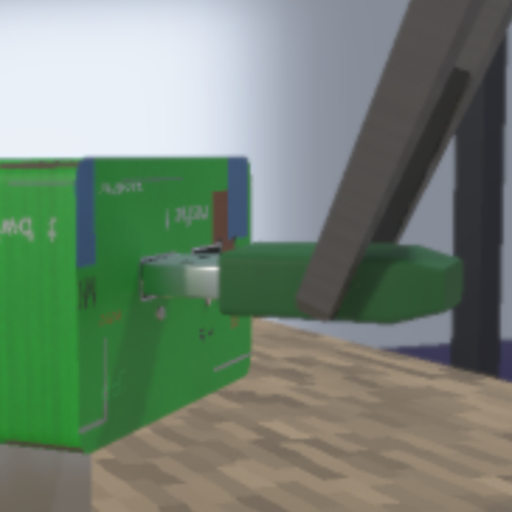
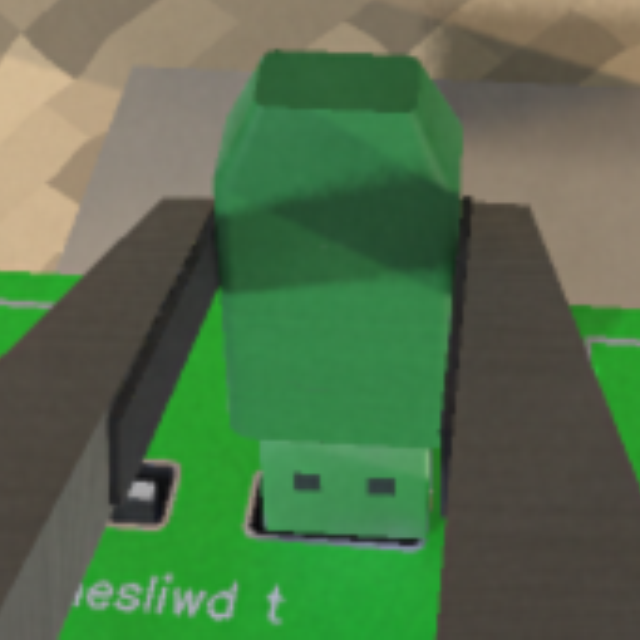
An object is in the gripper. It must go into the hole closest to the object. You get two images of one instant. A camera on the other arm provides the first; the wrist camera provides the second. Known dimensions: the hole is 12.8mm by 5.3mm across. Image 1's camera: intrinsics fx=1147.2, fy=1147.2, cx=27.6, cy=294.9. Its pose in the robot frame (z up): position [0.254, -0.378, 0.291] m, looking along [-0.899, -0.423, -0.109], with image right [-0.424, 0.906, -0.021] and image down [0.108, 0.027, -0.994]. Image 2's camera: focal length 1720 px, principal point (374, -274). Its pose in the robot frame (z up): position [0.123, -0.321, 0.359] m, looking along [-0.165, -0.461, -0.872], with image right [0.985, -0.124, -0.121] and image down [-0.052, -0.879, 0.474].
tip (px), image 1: (159, 274)
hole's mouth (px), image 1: (159, 275)
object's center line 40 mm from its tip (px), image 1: (449, 285)
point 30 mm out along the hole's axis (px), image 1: (369, 281)
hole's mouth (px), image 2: (338, 508)
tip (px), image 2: (348, 510)
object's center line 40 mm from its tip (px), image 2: (338, 87)
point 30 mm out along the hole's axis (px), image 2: (313, 206)
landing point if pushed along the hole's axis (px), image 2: (348, 513)
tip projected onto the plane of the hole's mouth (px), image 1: (156, 273)
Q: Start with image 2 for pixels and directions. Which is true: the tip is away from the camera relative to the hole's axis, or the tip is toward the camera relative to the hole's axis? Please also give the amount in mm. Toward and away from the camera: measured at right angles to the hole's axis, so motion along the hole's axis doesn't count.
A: 0 mm
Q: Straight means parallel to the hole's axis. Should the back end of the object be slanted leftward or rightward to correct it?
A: It should be slanted leftward.
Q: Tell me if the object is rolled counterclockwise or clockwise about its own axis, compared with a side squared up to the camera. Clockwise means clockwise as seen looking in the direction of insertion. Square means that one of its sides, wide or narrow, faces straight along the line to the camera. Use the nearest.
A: clockwise
